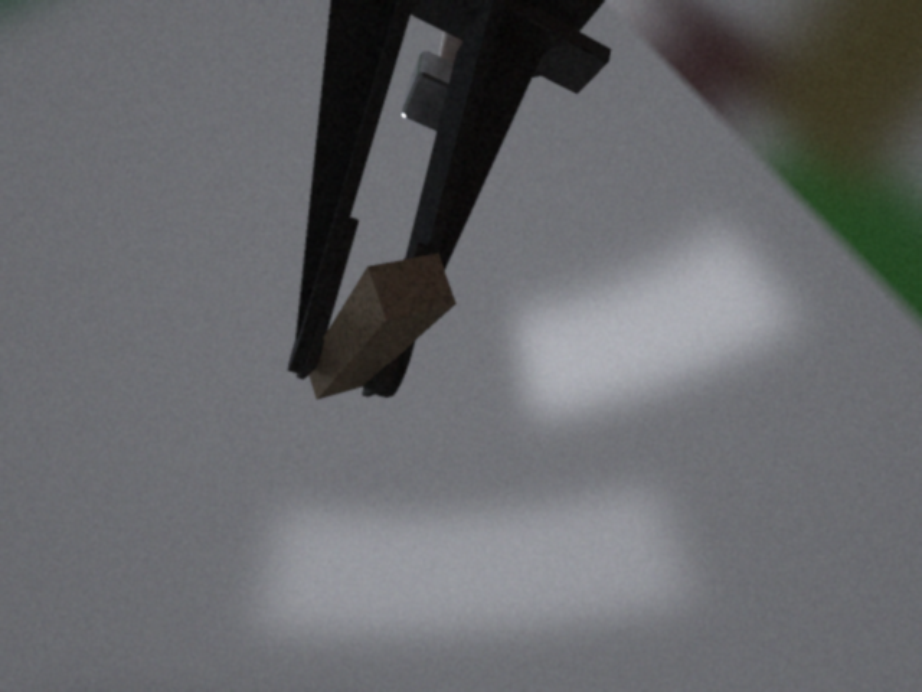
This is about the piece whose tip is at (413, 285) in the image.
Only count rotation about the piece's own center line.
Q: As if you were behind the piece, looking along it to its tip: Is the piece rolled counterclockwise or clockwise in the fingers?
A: clockwise
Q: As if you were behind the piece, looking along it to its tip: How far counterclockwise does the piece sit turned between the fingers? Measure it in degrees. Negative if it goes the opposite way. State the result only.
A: -31
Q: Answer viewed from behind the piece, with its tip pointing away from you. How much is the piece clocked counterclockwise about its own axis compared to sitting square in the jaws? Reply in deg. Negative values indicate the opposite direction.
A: -31
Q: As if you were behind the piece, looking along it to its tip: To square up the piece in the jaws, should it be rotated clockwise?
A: no
